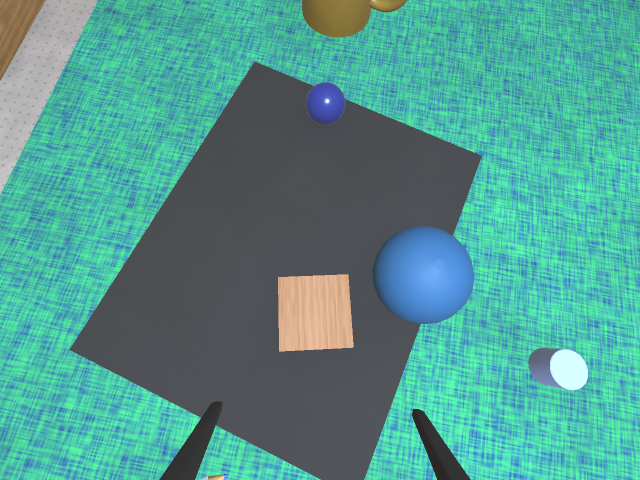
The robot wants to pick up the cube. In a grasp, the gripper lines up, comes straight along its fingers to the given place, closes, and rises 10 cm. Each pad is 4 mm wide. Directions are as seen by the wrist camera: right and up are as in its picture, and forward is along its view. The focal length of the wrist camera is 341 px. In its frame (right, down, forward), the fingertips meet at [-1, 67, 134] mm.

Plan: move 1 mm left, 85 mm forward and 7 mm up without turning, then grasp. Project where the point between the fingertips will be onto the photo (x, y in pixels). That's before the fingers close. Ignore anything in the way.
[317, 333]

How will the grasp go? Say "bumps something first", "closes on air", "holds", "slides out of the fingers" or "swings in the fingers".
closes on air
